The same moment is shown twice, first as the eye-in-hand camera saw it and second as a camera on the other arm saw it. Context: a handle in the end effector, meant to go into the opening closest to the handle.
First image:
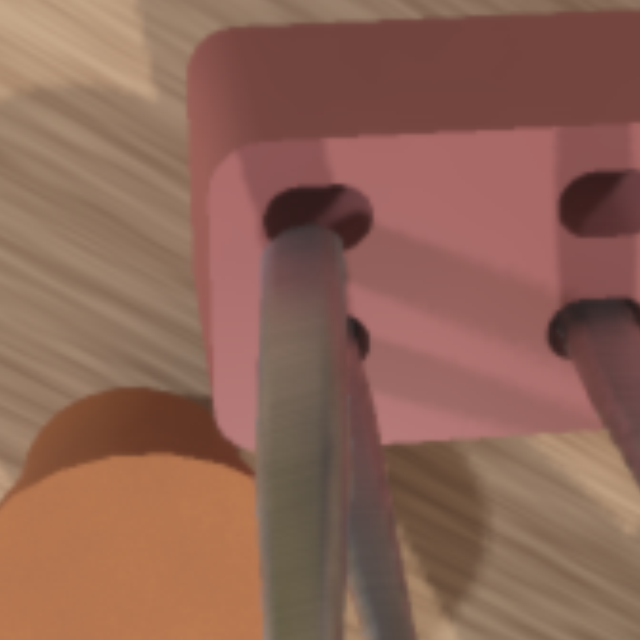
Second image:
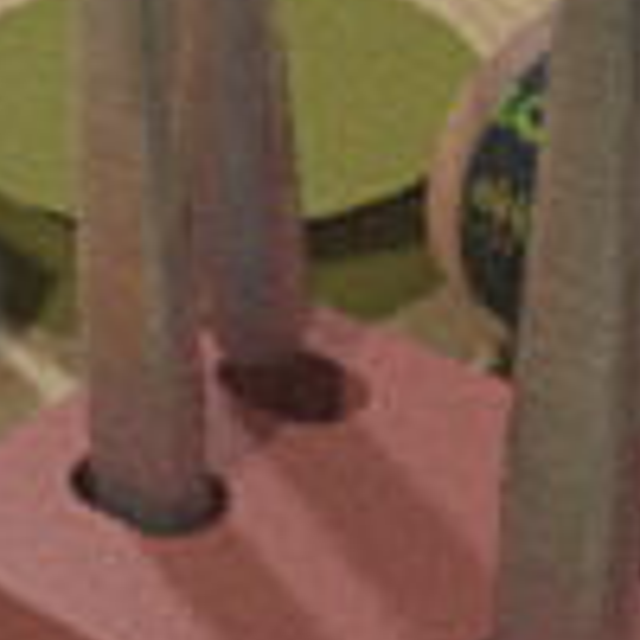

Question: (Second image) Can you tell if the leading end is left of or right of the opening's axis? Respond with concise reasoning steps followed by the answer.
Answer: Leading end at (260, 356), opening at (292, 382)
Gap along the axis ≈ 2.3 mm
Pushed straight in, it lands at (261, 379)
Its miss has a component of 31.0 px left
Scale that way ≈ 12.4 px/mm
Offset = 31.0 / 12.4 = 2.5 mm
=> left
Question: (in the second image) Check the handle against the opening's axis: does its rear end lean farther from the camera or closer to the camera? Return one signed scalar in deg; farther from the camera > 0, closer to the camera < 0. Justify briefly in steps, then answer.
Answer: If it were straight, the handle would be seen about 55° from end-on
It's seen about 60° from end-on
Its rear end leans 60 - 55 = 5° farther from the camera, so its leading end points closer to the camera
=> 5
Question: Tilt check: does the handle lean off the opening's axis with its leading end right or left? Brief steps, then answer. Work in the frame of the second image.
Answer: Leading end at (260, 356)
20 mm back along its center line: (231, 130)
If it were straight, that would be at (256, 137)
The difference has a component of 24.9 px left
At about 13.22 px/mm, that's 24.9 / 13.22 = 1.9 mm
Its rear end leans asin(1.9 / 20) = 5° that way, so its leading end points right
=> right
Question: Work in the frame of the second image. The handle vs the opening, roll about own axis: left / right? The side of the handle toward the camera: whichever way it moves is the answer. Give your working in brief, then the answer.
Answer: Across its leading end, its midline runs from (227, 352) to (294, 360)
Matched to the opening, that would run from (232, 347) to (289, 365)
So it's rolled about 17° right
=> right
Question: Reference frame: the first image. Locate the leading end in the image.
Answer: (302, 238)
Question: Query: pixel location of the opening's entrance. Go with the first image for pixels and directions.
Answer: (318, 219)
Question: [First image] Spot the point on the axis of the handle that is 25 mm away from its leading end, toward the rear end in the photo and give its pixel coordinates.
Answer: (302, 343)
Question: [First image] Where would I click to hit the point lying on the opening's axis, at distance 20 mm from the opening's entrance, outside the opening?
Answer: (340, 298)
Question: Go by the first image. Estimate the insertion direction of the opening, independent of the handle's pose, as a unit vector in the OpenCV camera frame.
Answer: [-0.12, -0.58, 0.81]
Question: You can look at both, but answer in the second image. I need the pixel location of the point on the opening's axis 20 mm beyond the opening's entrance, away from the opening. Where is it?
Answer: (289, 166)
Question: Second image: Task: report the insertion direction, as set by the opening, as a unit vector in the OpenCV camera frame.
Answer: [-0.02, 0.87, 0.49]
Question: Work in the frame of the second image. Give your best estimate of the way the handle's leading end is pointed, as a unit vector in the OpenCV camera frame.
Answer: [0.08, 0.90, 0.43]
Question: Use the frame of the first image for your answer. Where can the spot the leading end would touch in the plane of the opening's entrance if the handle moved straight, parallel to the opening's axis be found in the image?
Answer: (300, 229)
